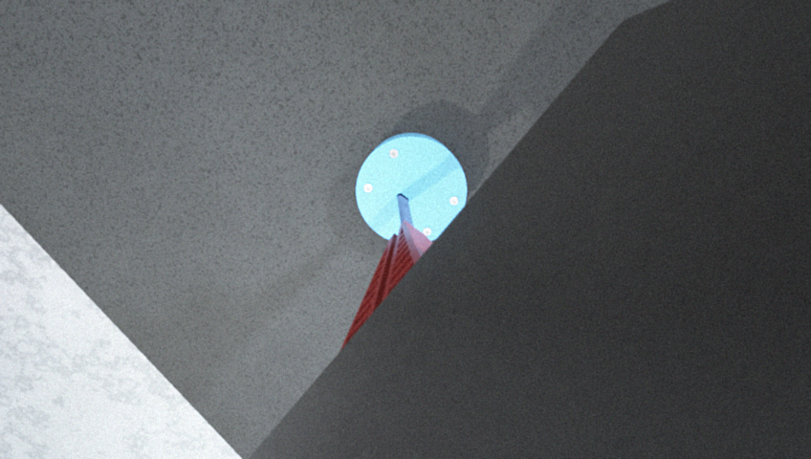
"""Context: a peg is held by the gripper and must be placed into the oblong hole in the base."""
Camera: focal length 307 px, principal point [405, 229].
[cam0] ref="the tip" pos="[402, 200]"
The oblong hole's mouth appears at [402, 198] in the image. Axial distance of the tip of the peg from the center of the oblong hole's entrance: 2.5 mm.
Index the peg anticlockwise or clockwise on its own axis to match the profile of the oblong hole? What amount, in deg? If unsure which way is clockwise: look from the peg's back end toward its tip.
Clockwise, 1°
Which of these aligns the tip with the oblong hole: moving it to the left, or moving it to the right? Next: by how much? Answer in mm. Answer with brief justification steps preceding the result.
Tip at [402, 200], oblong hole at [402, 198]
Gap along the axis ≈ 2.5 mm
Pushed straight in, it lands at [402, 198]
Its miss has a component of 0.2 px to the left
Scale that way ≈ 1.55 px/mm
Offset = 0.2 / 1.55 = 0.1 mm
So: Right, 0.1 mm
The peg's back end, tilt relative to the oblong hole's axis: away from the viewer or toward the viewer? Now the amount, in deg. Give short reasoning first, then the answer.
If it were straight, the peg would be seen about 16° from end-on
It's seen about 23° from end-on
Its back end leans 23 - 16 = 7° away from the viewer, so its tip points toward the viewer
So: Away, 7°
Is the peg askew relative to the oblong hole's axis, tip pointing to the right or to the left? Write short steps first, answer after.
Tip at [402, 200]
20 mm back along its center line: [405, 213]
If it were straight, that would be at [402, 209]
The difference has a component of 3.1 px to the right
At about 1.73 px/mm, that's 3.1 / 1.73 = 1.8 mm
Its back end leans asin(1.8 / 20) = 5° that way, so its tip points to the left
So: Left
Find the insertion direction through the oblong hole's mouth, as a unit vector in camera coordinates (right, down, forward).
[0.01, -0.37, 0.93]
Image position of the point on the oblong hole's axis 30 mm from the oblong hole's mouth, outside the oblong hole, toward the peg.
[402, 213]
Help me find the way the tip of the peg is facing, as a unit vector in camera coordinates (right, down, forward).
[-0.08, -0.47, 0.88]
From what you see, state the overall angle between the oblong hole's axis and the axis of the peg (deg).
8°
